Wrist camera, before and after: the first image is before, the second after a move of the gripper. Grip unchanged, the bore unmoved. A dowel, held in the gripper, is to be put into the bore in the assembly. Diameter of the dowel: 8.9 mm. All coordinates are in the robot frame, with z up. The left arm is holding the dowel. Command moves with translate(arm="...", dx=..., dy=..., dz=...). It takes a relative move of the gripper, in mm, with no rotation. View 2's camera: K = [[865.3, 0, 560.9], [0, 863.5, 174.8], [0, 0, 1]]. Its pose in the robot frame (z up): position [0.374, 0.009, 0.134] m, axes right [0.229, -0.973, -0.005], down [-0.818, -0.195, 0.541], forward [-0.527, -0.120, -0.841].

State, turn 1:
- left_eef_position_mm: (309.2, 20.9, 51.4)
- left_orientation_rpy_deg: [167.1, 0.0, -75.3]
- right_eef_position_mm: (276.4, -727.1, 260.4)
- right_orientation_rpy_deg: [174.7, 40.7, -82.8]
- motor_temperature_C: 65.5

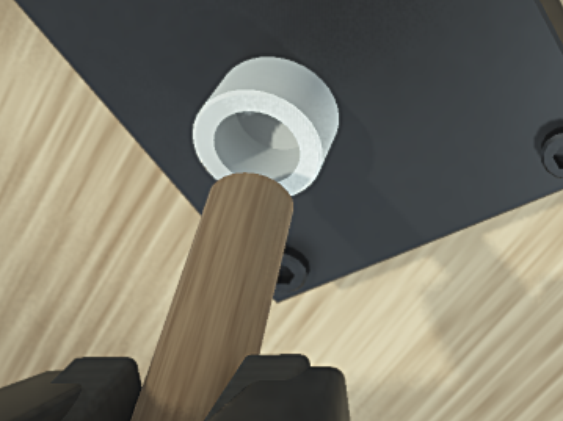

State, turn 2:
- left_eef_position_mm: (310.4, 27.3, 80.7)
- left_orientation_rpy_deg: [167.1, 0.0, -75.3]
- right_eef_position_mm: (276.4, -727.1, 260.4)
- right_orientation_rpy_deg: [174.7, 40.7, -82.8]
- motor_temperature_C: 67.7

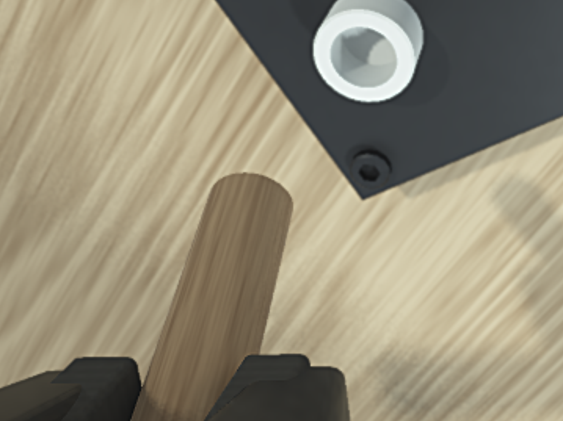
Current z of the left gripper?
80.7 mm
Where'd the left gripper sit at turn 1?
(309.2, 20.9, 51.4)
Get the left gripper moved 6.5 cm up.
translate(arm="left", dx=0.0, dy=0.0, dz=65.0)
